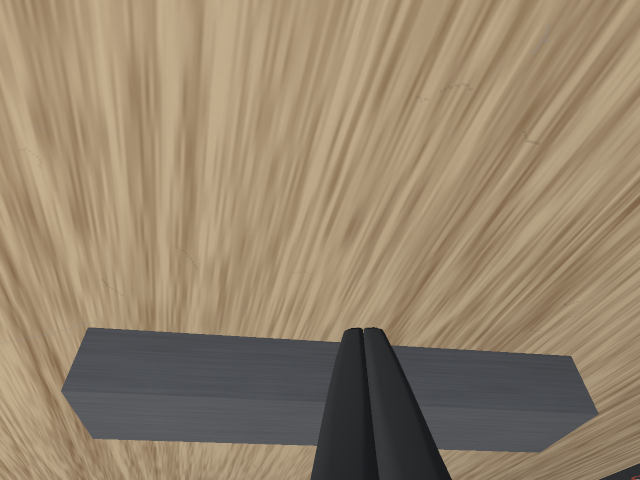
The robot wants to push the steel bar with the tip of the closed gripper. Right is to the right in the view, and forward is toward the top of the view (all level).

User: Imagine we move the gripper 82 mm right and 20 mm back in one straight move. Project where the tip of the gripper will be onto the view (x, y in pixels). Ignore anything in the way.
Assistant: (629, 364)

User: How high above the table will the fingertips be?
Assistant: 12 mm

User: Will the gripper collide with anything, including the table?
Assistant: No

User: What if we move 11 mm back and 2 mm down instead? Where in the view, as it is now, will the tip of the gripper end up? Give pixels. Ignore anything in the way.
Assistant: (359, 345)

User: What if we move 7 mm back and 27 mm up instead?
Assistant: (371, 450)

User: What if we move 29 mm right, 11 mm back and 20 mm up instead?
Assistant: (484, 423)

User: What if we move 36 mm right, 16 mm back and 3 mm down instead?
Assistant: (479, 352)
